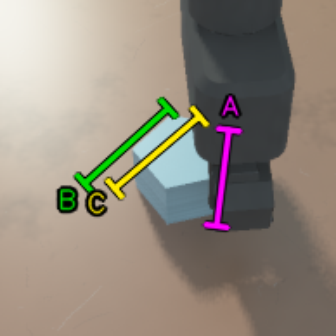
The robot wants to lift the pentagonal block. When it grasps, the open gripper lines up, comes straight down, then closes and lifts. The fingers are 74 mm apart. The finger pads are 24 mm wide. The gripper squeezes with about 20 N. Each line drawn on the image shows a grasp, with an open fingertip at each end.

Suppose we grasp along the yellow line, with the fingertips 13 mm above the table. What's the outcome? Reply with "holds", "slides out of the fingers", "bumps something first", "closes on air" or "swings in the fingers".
holds
